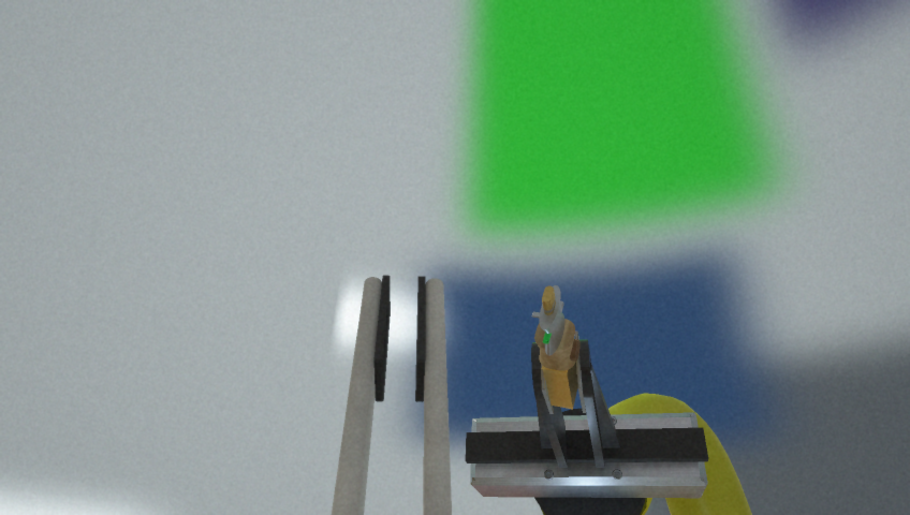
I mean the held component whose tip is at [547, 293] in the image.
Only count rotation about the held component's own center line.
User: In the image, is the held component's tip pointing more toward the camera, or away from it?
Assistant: Toward
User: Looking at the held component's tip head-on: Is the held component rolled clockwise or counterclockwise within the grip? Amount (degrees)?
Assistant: Clockwise, 14°
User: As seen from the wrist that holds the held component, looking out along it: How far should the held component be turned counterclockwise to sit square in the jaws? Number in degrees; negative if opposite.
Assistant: -14
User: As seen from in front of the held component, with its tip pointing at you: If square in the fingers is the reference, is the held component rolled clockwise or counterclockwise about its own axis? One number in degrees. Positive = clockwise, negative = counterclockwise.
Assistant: +14
